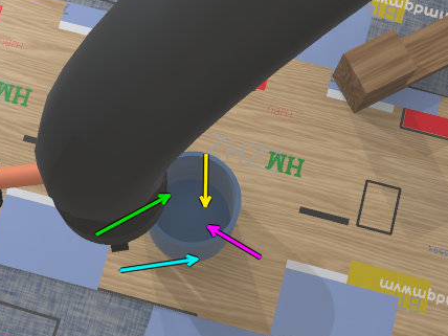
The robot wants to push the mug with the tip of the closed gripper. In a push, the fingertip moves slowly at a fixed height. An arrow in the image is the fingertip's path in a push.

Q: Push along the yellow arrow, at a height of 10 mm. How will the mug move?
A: It slides, and turns clockwise by about 35° (seen from above).
